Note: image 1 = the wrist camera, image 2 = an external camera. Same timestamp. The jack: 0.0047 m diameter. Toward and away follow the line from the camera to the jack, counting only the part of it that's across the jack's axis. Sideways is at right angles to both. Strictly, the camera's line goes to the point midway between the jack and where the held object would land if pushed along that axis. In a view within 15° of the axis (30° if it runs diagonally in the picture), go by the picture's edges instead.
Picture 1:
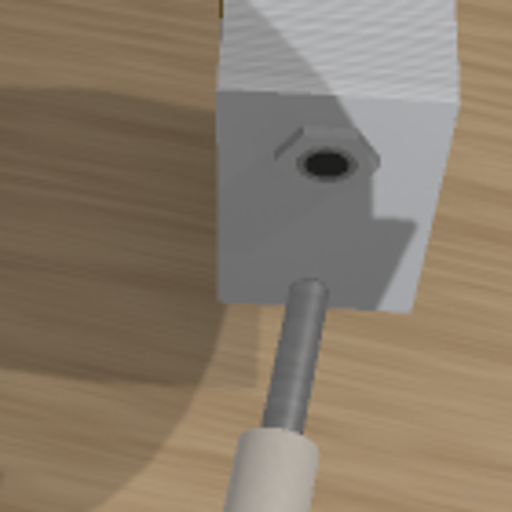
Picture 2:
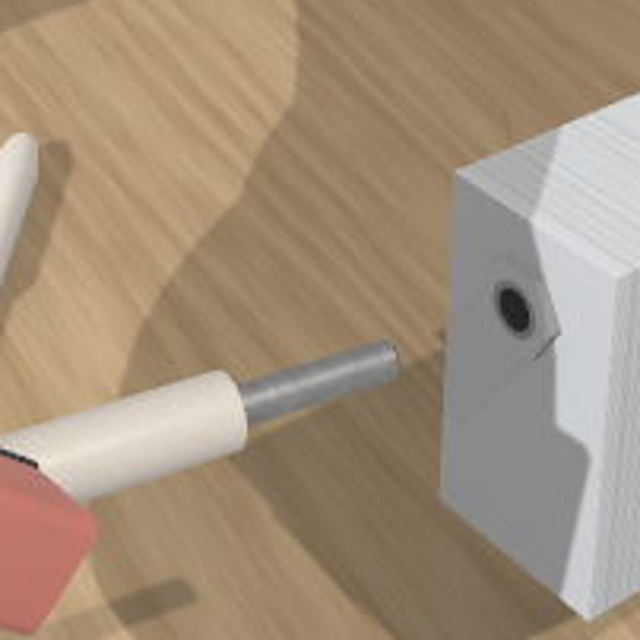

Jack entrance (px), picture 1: (327, 164)
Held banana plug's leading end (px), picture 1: (310, 285)
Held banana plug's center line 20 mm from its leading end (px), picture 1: (274, 466)
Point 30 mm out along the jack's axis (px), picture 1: (319, 428)
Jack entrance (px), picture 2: (514, 309)
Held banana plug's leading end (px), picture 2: (392, 357)
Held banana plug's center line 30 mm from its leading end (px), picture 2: (109, 448)
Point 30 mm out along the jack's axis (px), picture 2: (273, 425)
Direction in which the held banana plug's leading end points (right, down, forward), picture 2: [0.84, -0.16, 0.52]
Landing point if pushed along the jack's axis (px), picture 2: (505, 304)
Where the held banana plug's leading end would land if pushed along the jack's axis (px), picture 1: (314, 164)

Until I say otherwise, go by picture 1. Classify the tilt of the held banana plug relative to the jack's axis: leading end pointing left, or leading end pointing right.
Right

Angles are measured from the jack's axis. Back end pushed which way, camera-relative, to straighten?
Away from the camera.

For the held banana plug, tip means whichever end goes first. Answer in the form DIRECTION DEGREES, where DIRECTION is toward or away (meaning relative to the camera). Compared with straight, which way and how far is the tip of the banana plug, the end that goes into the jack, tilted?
away 3

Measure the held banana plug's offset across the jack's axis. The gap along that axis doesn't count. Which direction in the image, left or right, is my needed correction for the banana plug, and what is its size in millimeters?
Right, 1.3 mm

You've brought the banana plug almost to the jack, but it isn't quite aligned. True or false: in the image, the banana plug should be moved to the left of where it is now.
False
